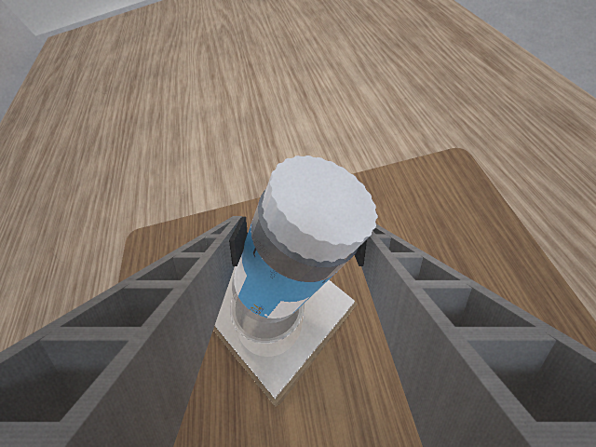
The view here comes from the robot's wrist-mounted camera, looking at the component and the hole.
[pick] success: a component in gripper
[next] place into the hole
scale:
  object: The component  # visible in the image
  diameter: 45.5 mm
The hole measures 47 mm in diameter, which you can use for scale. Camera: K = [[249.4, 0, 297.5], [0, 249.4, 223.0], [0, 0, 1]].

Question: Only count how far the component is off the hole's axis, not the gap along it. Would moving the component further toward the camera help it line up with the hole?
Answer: No
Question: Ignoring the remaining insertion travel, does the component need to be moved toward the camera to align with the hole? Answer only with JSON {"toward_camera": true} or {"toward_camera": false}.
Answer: {"toward_camera": false}
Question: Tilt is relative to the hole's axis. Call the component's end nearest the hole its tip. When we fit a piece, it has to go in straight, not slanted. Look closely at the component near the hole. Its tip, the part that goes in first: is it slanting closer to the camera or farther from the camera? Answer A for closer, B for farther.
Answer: B
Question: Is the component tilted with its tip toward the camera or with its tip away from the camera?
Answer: It's tilted 7° with its tip away from the camera.
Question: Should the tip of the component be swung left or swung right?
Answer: It should be swung right.
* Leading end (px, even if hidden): (267, 286)
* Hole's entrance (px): (267, 303)
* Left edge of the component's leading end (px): (234, 288)
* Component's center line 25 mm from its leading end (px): (278, 269)
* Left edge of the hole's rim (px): (234, 309)
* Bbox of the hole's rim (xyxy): [234, 275, 299, 337]
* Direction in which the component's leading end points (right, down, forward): [-0.34, 0.58, 0.75]
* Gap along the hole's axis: 30 mm
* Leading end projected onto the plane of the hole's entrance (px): (270, 305)
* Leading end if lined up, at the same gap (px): (265, 284)
